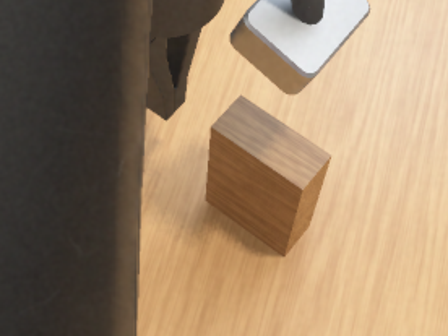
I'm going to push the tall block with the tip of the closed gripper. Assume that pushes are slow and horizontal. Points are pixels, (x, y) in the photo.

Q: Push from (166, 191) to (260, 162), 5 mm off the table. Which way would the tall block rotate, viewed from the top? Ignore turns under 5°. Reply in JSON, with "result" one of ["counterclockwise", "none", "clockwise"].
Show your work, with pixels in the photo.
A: In the photo, it goes mostly right.
The center of mass is at (263, 179). Projected to the push's height, it's at (257, 209).
The push's line passes above the center of mass.
Pushing right, above the center of mass, turns it clockwise.
Answer: {"result": "clockwise"}
